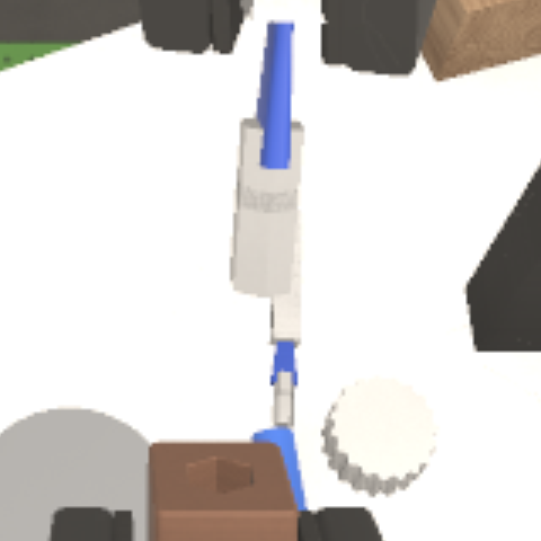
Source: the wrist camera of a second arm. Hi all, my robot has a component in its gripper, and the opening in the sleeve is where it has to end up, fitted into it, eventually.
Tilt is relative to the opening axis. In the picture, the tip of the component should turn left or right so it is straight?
right
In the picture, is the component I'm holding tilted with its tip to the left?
Yes
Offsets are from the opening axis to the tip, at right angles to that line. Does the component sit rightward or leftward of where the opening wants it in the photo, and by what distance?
Rightward, 3.1 mm
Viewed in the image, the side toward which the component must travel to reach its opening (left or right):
Left
